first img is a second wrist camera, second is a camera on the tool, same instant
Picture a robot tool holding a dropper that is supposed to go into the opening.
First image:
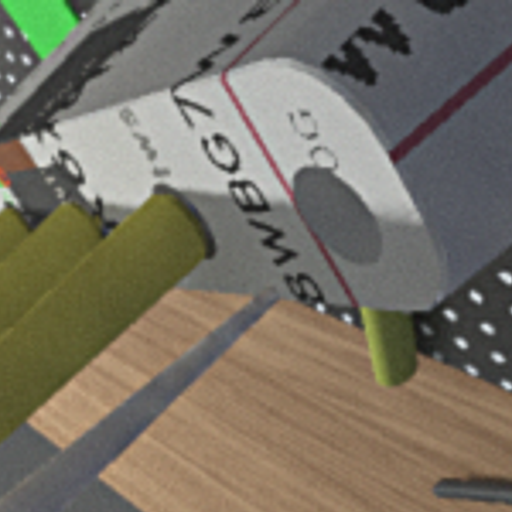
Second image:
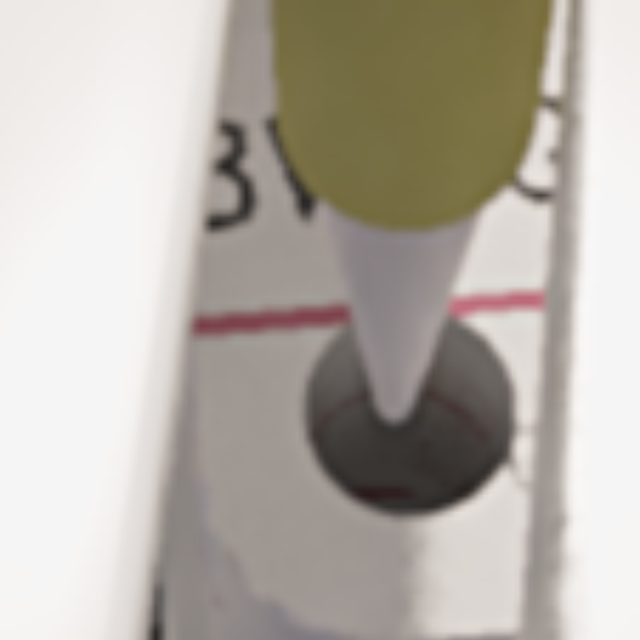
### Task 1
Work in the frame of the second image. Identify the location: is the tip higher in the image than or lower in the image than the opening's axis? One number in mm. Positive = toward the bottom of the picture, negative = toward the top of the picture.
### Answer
1.2
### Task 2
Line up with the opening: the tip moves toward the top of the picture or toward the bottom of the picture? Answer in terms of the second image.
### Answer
Up
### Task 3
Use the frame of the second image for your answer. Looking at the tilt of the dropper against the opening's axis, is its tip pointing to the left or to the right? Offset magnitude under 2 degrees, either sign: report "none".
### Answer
none
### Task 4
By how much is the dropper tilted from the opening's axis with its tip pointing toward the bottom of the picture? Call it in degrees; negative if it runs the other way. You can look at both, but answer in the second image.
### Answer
1
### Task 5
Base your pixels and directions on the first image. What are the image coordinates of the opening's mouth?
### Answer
[336, 216]
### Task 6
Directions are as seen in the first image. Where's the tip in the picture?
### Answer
[274, 292]
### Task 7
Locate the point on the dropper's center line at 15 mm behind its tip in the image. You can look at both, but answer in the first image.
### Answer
[129, 420]
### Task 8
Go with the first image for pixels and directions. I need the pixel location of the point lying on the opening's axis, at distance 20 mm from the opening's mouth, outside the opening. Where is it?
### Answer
[136, 391]
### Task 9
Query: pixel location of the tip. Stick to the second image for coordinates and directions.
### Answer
[394, 404]
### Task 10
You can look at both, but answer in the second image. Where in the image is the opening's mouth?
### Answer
[411, 411]
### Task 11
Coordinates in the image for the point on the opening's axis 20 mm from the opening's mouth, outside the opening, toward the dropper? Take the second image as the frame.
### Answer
[427, 316]
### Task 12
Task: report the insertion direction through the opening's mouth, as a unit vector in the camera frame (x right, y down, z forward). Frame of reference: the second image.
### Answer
[0.00, 0.34, 0.94]
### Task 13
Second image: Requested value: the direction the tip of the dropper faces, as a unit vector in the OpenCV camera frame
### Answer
[0.02, 0.35, 0.94]
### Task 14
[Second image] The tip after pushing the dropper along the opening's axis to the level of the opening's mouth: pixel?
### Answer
[389, 434]
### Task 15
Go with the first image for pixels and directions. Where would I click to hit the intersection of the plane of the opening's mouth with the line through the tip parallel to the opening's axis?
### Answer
[349, 227]
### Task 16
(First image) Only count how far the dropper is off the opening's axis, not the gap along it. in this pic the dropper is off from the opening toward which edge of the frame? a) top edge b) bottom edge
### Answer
b
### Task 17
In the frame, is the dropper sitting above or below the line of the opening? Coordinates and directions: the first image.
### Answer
Below
